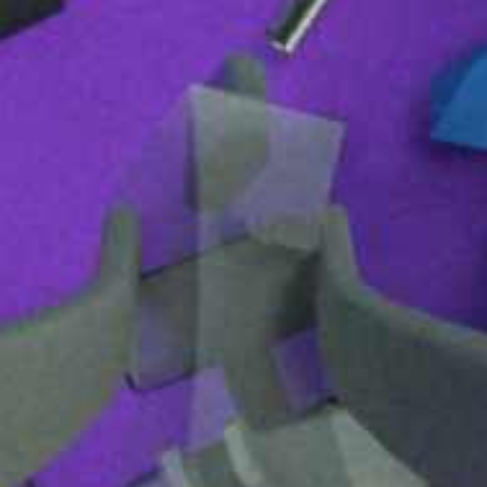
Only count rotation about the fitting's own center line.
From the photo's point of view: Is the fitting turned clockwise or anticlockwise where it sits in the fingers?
clockwise
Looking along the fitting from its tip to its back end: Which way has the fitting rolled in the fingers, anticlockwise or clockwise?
anticlockwise
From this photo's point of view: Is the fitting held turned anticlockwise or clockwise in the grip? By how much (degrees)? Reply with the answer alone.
25 degrees clockwise
